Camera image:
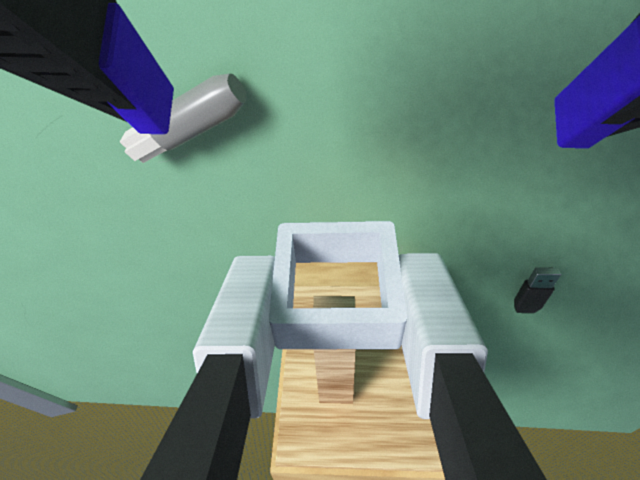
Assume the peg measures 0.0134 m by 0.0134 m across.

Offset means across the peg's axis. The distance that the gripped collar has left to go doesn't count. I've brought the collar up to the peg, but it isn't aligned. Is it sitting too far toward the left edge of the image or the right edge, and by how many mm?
The right edge, 0.9 mm
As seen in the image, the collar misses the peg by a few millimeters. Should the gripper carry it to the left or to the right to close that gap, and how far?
To the left, 0.9 mm
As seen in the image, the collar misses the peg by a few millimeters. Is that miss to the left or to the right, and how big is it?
To the right, 0.9 mm
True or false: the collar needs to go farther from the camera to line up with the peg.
True
